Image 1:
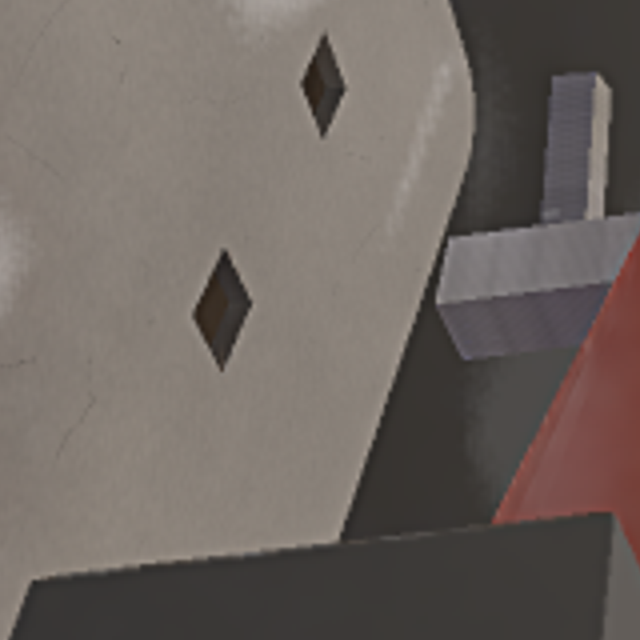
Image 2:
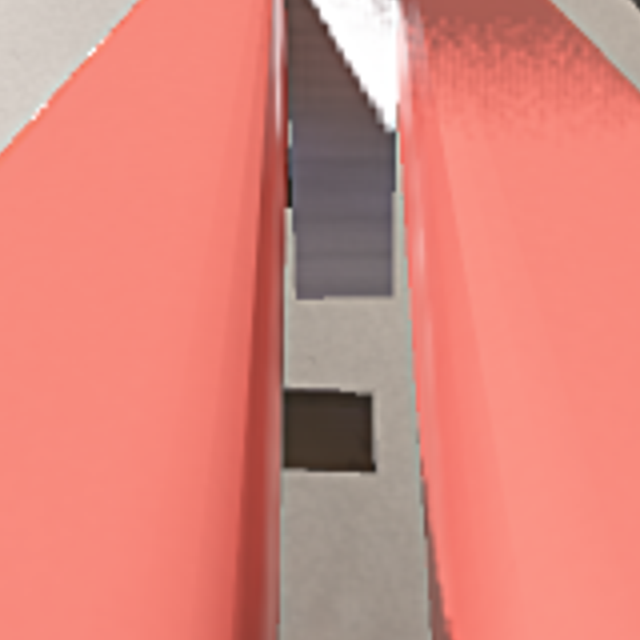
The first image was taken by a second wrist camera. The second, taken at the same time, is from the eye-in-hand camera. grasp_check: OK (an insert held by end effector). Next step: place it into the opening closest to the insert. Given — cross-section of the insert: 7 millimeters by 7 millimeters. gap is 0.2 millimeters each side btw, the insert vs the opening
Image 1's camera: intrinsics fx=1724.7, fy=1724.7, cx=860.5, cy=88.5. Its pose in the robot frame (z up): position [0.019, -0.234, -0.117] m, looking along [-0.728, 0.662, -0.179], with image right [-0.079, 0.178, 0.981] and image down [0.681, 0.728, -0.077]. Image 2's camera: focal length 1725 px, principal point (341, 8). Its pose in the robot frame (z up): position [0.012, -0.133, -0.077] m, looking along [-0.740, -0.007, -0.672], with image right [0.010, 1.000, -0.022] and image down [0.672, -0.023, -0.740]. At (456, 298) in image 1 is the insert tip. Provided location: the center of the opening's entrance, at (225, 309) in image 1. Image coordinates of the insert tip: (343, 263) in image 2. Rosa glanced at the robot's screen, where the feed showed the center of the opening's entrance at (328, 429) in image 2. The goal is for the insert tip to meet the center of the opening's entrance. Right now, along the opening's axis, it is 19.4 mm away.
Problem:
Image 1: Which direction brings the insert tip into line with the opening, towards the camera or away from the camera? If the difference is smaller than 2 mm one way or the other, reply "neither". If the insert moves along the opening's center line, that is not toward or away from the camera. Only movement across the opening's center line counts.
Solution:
neither

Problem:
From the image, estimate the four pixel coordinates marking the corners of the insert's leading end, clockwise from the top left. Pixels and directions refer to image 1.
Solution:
(448, 238), (476, 293), (463, 360), (434, 304)

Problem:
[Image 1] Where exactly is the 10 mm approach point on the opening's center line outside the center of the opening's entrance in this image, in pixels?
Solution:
(342, 311)

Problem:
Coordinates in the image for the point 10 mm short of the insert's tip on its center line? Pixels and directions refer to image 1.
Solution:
(575, 283)

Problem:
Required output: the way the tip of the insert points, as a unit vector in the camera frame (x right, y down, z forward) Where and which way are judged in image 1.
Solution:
[-0.99, 0.14, 0.10]

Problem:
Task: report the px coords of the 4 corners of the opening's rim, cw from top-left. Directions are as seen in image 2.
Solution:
(282, 388), (373, 392), (375, 471), (281, 467)

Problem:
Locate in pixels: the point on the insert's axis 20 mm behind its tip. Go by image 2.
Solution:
(341, 47)

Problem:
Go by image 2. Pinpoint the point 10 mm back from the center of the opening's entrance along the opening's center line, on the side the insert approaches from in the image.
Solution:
(338, 354)

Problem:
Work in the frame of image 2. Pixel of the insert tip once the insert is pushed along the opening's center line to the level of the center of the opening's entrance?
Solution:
(323, 417)

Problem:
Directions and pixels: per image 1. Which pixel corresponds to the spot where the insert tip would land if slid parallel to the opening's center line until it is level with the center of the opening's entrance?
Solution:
(228, 296)
